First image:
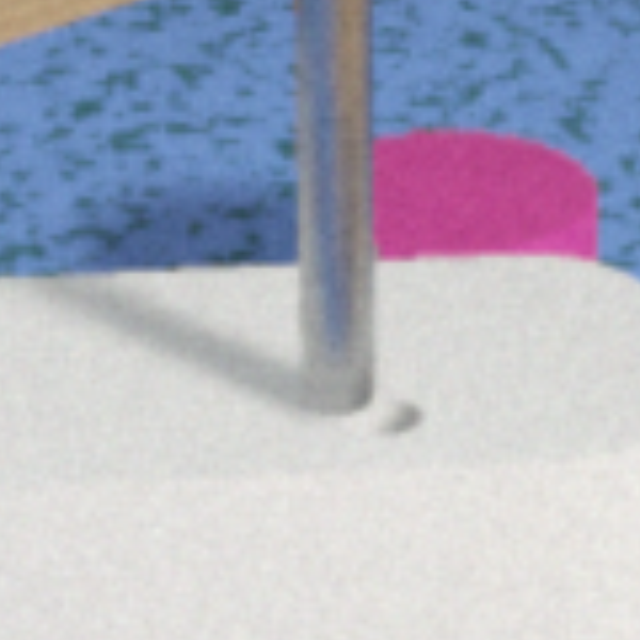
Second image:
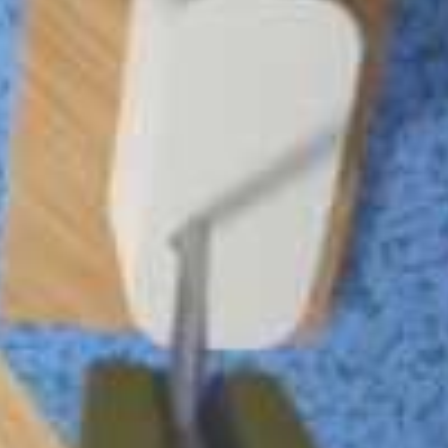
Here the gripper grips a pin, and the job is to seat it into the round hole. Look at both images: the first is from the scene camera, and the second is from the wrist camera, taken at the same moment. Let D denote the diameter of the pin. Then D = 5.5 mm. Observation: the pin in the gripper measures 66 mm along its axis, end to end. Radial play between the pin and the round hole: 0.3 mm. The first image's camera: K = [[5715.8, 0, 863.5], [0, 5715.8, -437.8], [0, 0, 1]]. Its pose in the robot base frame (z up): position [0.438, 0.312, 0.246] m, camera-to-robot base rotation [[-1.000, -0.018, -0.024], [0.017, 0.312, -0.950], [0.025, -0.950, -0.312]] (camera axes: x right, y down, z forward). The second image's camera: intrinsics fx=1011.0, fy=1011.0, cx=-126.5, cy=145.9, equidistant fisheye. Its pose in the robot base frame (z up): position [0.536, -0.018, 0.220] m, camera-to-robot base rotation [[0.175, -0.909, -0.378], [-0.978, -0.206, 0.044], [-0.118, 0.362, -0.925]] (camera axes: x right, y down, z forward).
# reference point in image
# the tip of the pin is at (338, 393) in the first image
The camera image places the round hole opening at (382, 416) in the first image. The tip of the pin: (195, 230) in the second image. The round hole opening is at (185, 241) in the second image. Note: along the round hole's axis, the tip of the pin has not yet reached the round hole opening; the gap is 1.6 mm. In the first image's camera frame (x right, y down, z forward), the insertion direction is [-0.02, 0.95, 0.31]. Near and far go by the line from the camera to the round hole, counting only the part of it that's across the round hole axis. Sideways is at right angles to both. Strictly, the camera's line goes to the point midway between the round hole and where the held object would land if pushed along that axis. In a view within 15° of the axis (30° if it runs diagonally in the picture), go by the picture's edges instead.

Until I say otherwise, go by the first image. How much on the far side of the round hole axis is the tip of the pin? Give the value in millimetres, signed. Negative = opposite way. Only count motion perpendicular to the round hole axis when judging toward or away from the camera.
0.8
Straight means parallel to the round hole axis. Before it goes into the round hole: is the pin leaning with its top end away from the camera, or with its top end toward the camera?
toward
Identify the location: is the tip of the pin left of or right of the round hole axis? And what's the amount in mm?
left, 3.2 mm
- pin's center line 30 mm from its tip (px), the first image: (334, 57)
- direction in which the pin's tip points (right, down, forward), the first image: [-0.04, 0.87, 0.49]
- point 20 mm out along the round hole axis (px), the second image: (204, 295)
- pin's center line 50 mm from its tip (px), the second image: (186, 374)
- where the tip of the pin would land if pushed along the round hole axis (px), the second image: (194, 226)
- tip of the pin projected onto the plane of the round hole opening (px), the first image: (338, 412)
